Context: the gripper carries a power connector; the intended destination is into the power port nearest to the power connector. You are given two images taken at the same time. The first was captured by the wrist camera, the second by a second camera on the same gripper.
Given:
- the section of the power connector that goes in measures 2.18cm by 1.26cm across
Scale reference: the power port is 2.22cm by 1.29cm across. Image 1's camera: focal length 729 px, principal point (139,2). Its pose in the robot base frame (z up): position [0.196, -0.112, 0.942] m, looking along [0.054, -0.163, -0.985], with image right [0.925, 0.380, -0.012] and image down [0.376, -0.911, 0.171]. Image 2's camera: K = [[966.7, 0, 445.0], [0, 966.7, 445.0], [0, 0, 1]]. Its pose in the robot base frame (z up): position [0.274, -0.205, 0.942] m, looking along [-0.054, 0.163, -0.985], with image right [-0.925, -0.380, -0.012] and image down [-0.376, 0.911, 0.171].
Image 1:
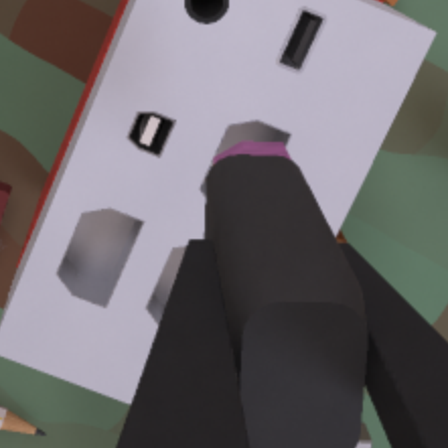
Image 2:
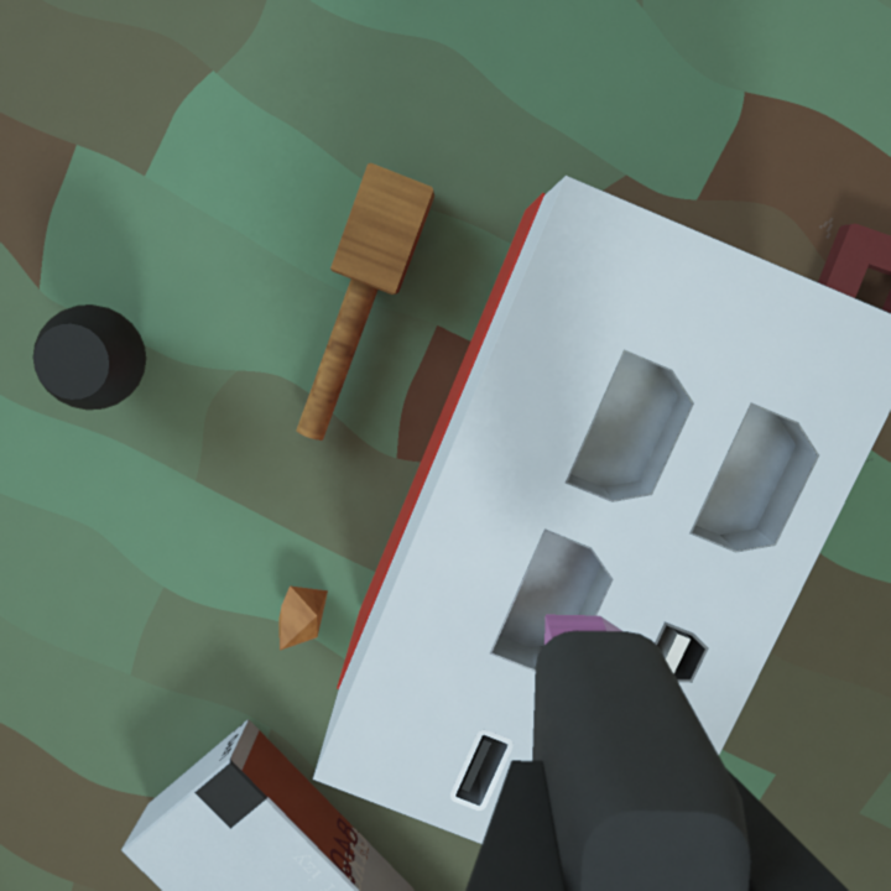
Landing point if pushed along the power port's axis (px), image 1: (231,150)
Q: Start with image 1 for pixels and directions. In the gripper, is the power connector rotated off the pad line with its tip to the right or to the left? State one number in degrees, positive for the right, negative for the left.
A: -0.1
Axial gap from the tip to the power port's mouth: 22.7 mm
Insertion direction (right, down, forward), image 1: [0.01, -0.17, 0.99]
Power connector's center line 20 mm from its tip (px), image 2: (609,759)
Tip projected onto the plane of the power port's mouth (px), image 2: (569,631)
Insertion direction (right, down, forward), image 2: [0.01, -0.17, 0.99]
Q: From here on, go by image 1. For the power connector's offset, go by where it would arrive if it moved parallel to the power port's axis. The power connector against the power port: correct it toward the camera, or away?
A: away
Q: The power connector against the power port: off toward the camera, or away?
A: toward the camera
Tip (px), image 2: (587,689)
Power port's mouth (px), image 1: (242,168)
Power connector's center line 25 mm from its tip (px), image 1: (267,269)
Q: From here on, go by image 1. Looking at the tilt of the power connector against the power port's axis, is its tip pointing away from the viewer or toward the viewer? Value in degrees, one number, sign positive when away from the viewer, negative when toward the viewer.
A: -0.5
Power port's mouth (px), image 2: (555,607)
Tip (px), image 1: (245,196)
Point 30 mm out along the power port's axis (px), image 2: (577,684)
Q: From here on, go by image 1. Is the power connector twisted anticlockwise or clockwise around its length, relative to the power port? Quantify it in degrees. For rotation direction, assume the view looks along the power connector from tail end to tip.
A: 21.4° anticlockwise
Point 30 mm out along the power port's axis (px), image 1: (263,236)
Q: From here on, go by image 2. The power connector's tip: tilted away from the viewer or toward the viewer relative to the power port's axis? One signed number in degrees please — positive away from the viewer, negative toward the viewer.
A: 0.5
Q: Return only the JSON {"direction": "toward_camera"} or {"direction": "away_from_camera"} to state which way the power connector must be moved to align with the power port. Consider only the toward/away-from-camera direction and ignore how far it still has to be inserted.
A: {"direction": "toward_camera"}
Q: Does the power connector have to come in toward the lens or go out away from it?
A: in
